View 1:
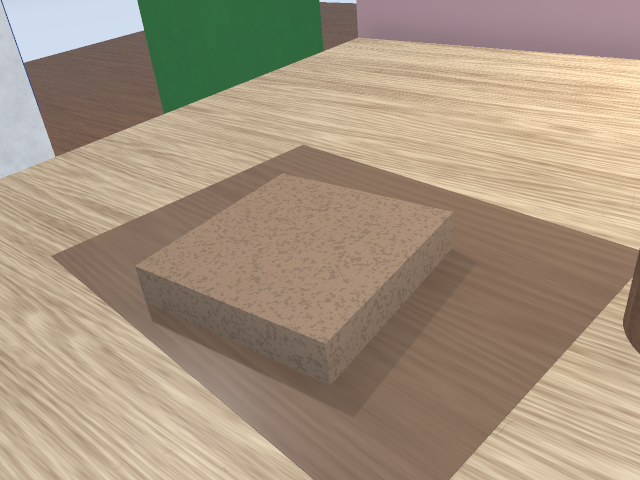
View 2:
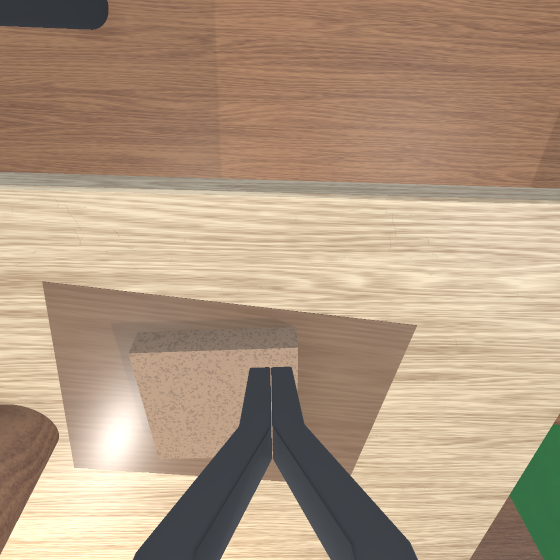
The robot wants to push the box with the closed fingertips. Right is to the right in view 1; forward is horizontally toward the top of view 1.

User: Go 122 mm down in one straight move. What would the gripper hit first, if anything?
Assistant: Nothing
